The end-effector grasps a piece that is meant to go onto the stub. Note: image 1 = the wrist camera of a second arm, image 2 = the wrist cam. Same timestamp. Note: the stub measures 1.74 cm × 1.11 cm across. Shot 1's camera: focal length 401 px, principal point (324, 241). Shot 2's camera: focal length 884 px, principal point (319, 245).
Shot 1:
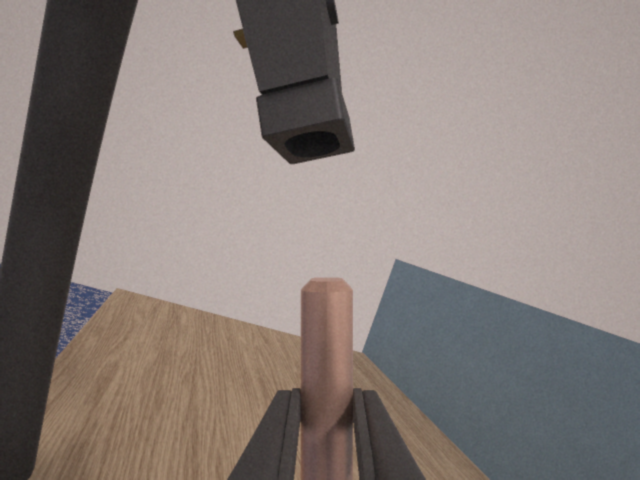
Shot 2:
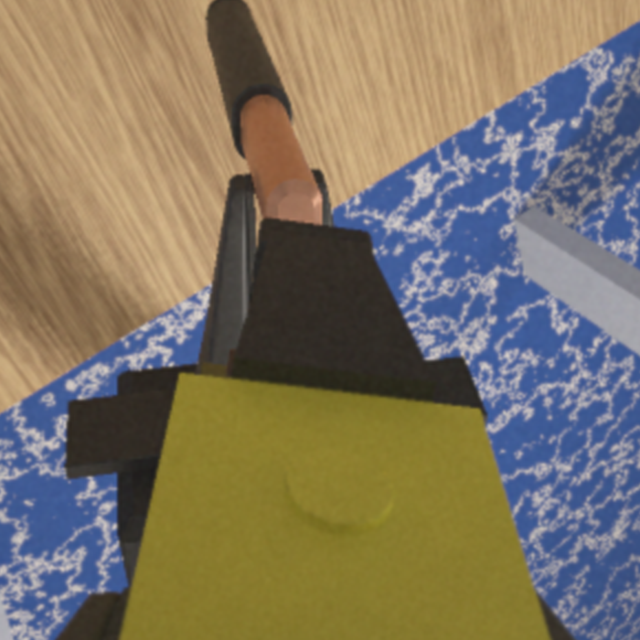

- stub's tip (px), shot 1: (326, 279)
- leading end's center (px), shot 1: (313, 145)
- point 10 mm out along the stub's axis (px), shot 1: (326, 234)
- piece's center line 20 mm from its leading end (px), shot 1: (300, 64)
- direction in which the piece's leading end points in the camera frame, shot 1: [0.16, 0.98, -0.08]
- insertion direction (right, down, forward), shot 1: [0.00, 1.00, -0.03]
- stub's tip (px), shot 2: (296, 224)
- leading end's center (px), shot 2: (305, 290)
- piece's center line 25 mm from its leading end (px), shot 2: (306, 377)
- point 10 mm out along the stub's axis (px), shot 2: (304, 248)
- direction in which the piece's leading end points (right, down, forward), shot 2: [-0.02, -0.43, 0.90]
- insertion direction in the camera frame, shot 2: [-0.18, -0.47, 0.86]
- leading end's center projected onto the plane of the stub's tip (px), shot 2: (279, 207)
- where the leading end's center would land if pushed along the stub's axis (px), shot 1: (313, 278)
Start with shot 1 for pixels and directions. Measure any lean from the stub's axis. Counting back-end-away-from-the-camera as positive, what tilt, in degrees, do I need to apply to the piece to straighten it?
-4 degrees
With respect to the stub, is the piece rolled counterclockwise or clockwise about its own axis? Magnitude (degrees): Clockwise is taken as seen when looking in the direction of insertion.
9 degrees clockwise
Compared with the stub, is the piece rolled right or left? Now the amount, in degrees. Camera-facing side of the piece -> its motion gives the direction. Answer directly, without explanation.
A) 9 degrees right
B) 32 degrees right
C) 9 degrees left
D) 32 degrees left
C
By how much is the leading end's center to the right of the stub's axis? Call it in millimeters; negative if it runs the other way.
-3.1
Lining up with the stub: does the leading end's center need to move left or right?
right
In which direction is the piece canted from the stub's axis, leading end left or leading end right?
right
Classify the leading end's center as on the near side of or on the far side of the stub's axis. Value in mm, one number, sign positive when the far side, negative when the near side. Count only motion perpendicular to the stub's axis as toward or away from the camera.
3.9
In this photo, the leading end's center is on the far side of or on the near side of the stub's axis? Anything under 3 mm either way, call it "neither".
far side
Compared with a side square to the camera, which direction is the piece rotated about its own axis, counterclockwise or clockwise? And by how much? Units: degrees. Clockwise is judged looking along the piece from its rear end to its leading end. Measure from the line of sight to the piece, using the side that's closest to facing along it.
9 degrees clockwise
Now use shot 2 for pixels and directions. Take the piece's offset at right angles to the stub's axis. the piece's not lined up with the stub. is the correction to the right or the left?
to the right
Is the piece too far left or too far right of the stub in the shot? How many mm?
Left, 2.1 mm
